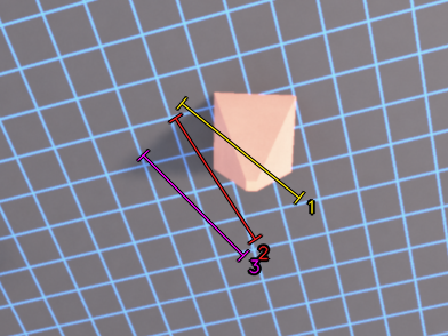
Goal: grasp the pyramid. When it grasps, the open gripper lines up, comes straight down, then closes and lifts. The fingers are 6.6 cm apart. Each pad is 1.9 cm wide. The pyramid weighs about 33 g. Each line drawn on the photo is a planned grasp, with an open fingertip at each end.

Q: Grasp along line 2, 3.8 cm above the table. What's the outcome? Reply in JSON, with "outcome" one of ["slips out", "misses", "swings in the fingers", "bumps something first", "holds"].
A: {"outcome": "slips out"}
